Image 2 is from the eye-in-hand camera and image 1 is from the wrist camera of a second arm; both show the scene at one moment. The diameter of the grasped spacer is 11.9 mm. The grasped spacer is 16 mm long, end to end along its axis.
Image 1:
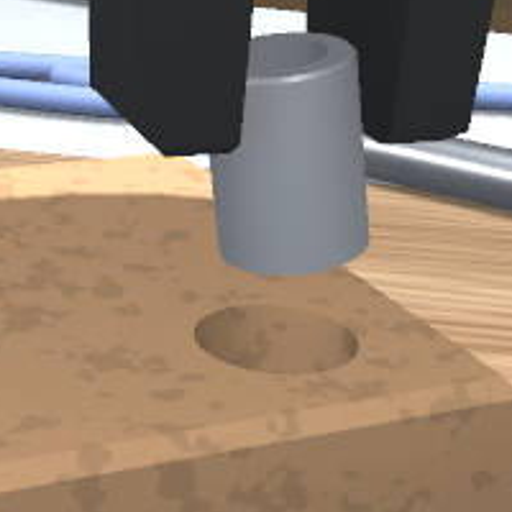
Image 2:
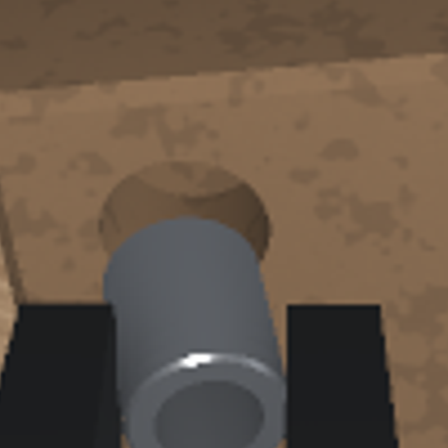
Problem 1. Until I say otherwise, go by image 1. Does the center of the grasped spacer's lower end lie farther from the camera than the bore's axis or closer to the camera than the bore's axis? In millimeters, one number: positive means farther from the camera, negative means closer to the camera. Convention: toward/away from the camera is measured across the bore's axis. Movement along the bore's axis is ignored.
-2.2
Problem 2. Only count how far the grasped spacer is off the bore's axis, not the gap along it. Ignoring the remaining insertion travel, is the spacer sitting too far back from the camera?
No.
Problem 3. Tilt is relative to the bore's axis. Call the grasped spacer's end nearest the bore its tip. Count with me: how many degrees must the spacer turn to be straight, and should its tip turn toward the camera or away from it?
4 degrees, toward the camera.
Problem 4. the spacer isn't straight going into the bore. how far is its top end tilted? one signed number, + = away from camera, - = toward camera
-4°
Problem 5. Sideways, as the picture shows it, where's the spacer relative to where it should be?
Too far right
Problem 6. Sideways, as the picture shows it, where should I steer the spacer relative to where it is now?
Further left
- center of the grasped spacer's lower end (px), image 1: (293, 243)
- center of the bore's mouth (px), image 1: (276, 338)
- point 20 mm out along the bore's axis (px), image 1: (295, 106)
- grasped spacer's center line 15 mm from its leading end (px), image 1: (277, 63)
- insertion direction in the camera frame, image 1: [-0.04, 0.94, 0.33]
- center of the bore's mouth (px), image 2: (184, 230)
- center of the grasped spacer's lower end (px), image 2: (181, 281)
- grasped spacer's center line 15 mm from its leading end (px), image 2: (207, 414)
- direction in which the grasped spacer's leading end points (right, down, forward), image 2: [-0.15, -0.64, 0.76]
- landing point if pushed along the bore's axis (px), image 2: (187, 207)
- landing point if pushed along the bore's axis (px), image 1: (284, 349)
